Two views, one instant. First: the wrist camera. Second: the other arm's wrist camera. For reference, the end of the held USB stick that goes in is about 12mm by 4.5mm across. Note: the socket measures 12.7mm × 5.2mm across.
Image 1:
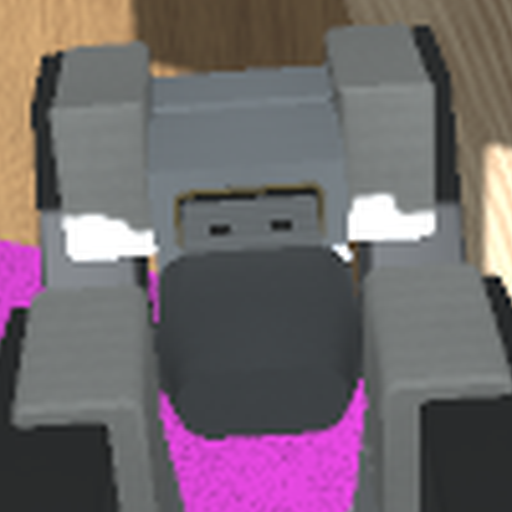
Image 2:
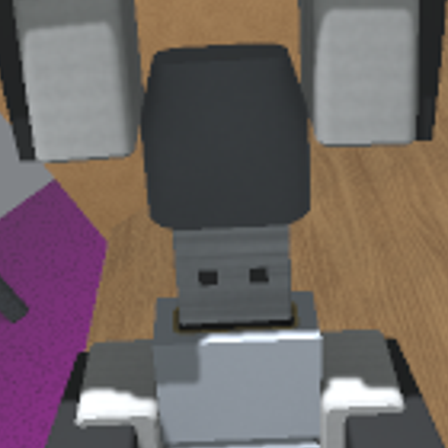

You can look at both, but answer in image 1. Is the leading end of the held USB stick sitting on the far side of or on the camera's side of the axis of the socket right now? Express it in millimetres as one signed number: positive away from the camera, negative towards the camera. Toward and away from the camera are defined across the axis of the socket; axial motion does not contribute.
0.0
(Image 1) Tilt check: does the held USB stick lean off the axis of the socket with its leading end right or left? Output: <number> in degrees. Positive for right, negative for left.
0
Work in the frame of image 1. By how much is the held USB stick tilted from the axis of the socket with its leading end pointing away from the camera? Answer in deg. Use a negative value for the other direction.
0
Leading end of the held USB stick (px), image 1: [250, 219]
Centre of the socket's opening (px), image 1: [250, 217]
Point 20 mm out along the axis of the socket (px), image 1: [258, 334]
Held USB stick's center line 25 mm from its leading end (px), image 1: [261, 372]
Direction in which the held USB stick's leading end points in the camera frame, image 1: [0.02, -0.60, 0.80]
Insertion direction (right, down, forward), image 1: [0.02, -0.60, 0.80]
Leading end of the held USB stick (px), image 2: [235, 312]
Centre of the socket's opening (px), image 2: [235, 316]
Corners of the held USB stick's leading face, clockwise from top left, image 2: [180, 305], [288, 300], [291, 321], [180, 326]
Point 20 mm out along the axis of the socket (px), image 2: [225, 145]
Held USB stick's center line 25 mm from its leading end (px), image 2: [222, 93]
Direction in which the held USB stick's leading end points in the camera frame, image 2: [0.09, 0.78, 0.61]
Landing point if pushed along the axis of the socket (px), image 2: [235, 316]
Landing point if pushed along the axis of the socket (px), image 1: [250, 217]
